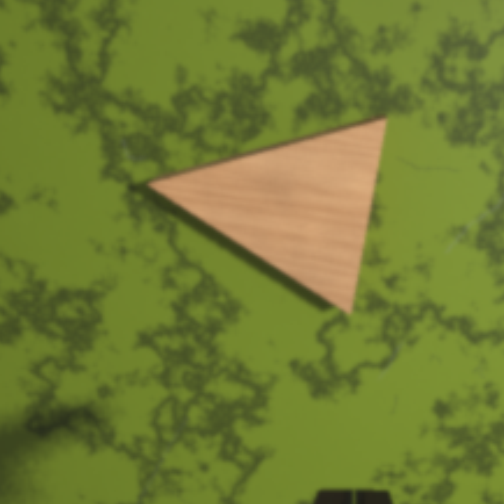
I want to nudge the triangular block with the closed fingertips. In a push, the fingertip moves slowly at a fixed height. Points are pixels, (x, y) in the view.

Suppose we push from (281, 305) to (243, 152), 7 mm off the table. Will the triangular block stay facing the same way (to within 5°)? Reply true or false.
false
